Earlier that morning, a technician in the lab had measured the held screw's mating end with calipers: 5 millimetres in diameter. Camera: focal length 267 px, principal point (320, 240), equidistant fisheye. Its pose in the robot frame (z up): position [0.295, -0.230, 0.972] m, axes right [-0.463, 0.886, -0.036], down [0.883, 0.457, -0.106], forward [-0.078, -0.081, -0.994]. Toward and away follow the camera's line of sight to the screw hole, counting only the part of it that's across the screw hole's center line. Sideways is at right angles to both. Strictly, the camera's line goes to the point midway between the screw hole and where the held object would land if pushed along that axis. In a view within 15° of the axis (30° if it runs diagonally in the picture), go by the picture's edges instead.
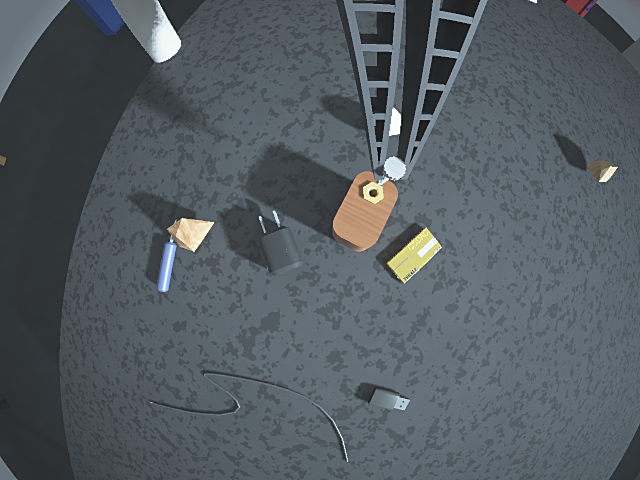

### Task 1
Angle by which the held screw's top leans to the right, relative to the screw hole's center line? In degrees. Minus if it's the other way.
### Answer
6
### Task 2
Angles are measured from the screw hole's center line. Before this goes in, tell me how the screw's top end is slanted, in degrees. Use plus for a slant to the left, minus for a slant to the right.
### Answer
-6°
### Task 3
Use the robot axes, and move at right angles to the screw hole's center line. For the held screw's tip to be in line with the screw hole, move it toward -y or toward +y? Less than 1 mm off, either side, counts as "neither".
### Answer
neither
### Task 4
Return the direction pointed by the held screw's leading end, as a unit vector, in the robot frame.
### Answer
[-0.05, -0.10, -0.99]
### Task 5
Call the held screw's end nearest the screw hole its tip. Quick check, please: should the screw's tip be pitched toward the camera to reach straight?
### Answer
Yes
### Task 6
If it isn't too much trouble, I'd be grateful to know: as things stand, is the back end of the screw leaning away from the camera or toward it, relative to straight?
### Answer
Toward
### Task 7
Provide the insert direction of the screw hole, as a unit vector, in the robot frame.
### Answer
[0.00, 0.00, -1.00]
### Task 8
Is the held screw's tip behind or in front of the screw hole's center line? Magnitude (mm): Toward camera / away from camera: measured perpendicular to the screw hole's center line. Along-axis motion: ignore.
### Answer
0 mm
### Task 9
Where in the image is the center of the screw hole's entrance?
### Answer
(373, 192)
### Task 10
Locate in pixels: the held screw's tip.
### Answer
(380, 181)
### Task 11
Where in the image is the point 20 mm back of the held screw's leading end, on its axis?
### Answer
(388, 173)
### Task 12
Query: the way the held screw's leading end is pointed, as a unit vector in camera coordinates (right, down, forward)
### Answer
[-0.03, 0.01, 1.00]
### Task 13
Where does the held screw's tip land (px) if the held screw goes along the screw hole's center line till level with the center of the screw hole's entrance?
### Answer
(373, 192)
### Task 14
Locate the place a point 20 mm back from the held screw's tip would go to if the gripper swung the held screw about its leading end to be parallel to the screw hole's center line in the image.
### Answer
(386, 170)
